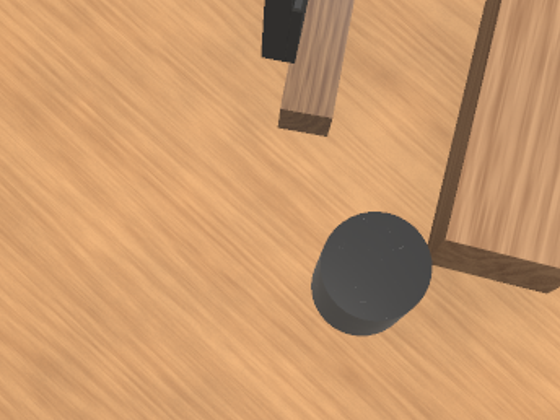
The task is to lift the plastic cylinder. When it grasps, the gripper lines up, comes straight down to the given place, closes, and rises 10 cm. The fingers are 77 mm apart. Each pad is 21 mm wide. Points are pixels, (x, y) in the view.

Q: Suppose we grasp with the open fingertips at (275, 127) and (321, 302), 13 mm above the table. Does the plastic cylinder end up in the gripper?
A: No
